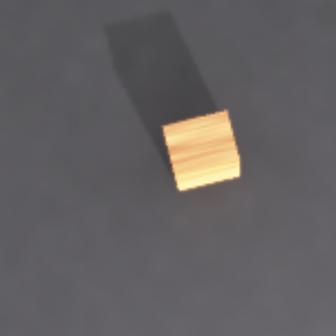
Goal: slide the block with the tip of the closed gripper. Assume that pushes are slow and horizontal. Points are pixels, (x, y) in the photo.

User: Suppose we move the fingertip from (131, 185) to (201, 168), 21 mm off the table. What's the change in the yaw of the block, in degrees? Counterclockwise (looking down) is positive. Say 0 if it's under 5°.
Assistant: 39
